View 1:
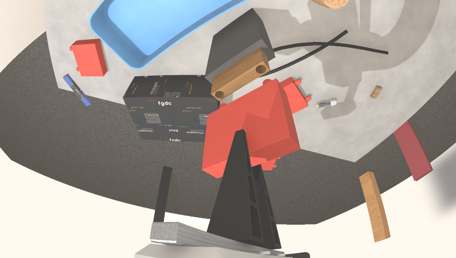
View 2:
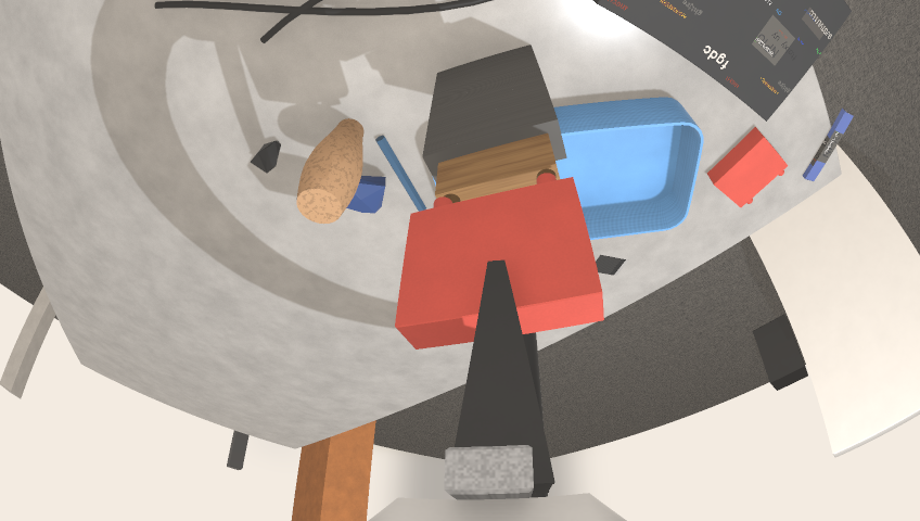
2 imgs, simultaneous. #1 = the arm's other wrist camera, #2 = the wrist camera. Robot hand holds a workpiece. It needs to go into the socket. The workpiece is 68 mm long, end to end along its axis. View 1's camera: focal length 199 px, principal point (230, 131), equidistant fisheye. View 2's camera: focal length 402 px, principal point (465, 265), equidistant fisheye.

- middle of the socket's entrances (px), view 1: (239, 82)
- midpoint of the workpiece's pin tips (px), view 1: (244, 94)
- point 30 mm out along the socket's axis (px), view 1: (239, 104)
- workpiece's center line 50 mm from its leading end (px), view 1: (247, 140)
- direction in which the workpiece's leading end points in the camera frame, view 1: [0.01, -0.78, 0.63]
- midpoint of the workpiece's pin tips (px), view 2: (493, 191)
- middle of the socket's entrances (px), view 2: (497, 188)
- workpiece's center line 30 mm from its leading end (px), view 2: (496, 241)
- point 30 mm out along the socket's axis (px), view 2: (500, 234)
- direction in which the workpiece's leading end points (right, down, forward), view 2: [0.01, -0.78, 0.63]
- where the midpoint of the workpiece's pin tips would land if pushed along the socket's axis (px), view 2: (492, 176)
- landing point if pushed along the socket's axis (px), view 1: (244, 87)

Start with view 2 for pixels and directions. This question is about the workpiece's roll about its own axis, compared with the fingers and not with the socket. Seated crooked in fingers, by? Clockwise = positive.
-11°

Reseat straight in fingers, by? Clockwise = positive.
+11°

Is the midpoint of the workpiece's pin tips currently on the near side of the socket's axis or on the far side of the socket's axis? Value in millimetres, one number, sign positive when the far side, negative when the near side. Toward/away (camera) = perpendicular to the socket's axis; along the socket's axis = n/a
-7
